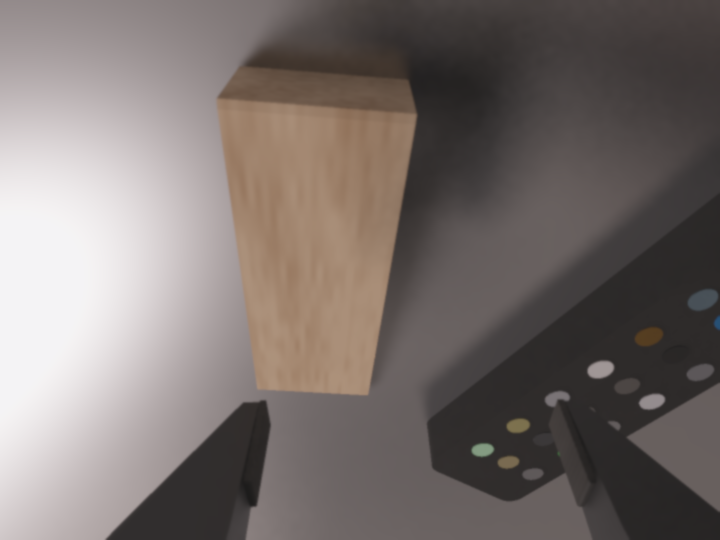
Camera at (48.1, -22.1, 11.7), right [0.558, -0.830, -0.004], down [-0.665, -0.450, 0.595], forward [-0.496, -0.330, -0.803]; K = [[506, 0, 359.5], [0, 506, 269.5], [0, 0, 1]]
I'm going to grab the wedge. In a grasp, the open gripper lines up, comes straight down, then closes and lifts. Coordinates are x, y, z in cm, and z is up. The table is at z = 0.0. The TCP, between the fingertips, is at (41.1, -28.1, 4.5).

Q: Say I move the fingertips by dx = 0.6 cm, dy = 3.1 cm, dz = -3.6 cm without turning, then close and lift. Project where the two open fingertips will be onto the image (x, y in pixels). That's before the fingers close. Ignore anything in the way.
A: (193, 242) and (441, 241)

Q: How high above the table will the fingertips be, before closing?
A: 0.9 cm

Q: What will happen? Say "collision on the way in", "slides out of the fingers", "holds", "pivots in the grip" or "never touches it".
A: holds

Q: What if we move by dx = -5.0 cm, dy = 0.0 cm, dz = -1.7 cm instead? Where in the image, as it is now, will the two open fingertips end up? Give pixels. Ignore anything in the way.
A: (199, 452) and (410, 452)
